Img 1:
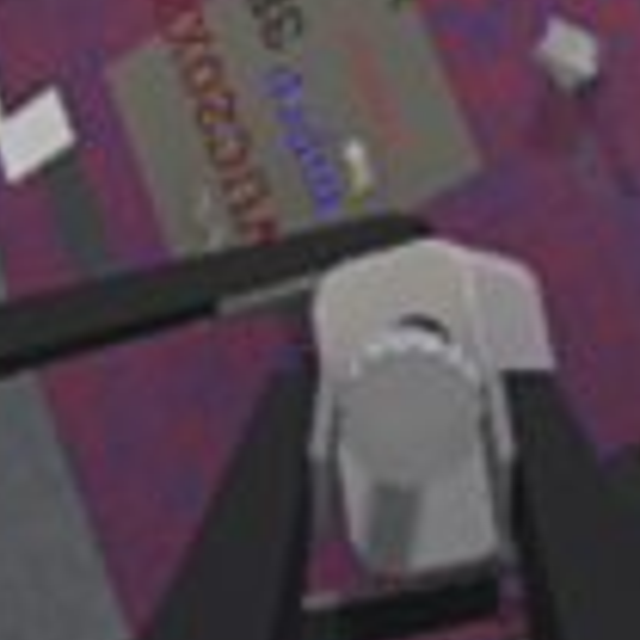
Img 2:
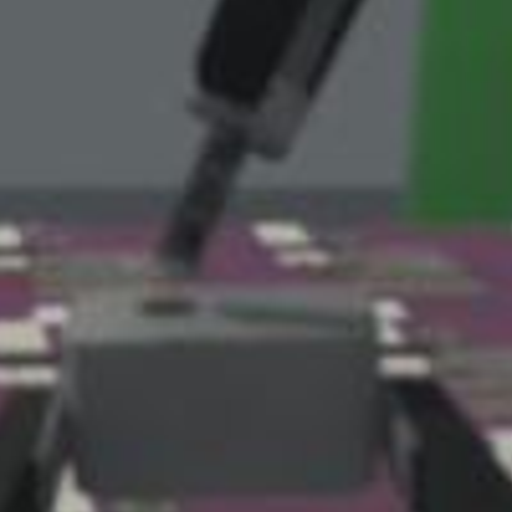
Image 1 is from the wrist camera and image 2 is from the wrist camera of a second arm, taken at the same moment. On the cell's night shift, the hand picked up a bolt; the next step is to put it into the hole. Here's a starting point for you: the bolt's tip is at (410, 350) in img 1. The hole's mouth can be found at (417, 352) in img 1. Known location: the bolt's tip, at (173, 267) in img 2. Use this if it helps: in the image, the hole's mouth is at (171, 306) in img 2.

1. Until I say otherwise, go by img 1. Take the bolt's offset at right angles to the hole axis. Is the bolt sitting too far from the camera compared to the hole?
No
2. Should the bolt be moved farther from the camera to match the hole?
Yes
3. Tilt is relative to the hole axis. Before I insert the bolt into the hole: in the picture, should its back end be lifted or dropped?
Lifted
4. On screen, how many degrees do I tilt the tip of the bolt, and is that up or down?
15°, down
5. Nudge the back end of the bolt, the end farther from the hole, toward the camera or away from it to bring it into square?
Away from it
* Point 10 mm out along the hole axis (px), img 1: (374, 346)
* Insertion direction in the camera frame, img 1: [0.43, 0.07, 0.90]
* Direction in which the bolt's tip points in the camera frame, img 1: [-0.04, -0.25, 0.97]
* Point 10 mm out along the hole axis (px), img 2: (168, 223)
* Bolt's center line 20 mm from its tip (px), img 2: (239, 115)
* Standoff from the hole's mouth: 4.3 mm
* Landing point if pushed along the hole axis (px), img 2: (174, 302)
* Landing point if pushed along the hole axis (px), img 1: (428, 352)
